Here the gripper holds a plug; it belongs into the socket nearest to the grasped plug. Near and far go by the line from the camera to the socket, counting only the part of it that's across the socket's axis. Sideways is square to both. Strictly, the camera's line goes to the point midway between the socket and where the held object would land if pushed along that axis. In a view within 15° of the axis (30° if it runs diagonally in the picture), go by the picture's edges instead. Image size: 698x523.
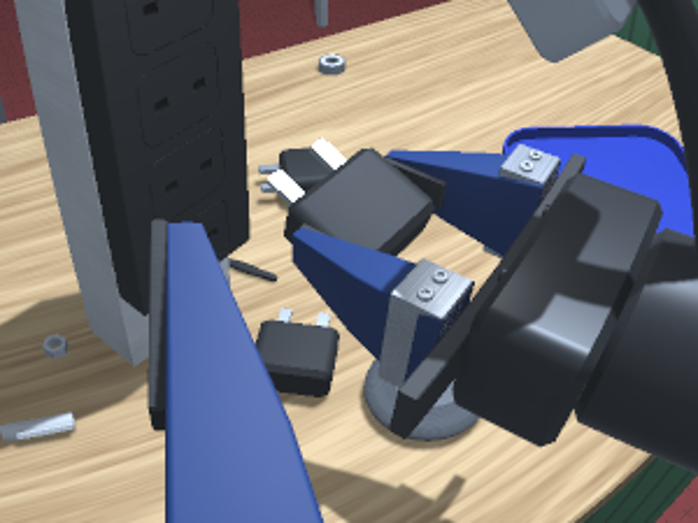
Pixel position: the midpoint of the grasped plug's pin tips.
(294, 159)

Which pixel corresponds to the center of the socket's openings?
(180, 94)

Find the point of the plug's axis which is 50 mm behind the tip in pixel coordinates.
(389, 249)

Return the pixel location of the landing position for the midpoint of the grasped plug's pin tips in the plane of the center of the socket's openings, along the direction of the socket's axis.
(182, 106)

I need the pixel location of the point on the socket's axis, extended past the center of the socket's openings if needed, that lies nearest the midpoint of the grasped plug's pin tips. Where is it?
(293, 146)

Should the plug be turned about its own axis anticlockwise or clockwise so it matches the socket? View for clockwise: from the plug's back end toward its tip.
Clockwise

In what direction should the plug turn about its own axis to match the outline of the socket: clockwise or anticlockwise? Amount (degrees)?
Clockwise, 11°

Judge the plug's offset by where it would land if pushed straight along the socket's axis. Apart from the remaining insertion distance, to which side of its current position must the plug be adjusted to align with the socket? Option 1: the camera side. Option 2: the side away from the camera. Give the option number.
1

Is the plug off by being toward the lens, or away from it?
Away from the lens, 4.5 mm.

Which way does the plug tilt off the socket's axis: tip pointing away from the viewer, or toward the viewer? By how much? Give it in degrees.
Toward, 10°

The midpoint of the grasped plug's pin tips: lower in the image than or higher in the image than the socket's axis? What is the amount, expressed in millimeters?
Lower, 4.4 mm

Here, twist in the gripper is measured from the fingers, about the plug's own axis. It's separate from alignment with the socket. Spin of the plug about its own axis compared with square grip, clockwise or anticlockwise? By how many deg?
Anticlockwise, 12°

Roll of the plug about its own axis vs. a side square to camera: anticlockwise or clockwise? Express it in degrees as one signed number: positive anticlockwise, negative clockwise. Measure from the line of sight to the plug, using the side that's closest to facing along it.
-28
